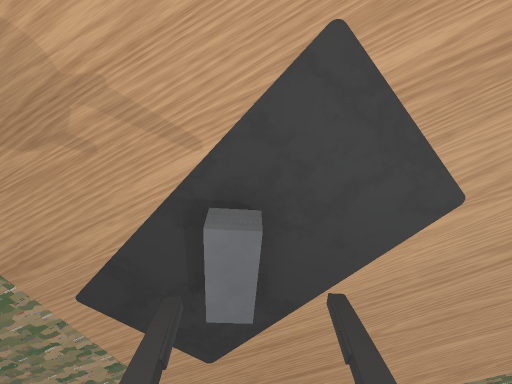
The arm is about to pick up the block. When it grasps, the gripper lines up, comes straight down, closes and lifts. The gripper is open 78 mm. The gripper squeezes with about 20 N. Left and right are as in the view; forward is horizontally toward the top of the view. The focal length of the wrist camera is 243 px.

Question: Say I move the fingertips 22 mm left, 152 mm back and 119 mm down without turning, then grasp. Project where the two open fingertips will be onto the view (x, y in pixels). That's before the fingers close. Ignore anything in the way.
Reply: (205, 300) and (267, 298)

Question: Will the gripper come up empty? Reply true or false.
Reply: false
